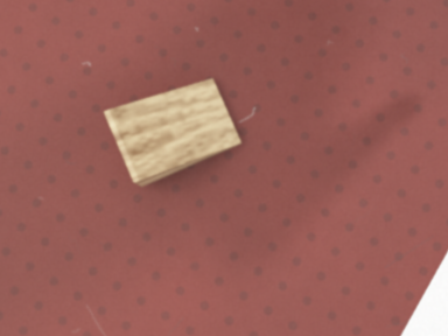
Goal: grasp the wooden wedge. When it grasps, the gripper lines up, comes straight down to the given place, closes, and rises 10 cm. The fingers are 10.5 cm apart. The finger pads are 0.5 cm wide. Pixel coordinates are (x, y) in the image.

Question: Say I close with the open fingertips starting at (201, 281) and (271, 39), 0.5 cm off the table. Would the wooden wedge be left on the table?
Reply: Yes.
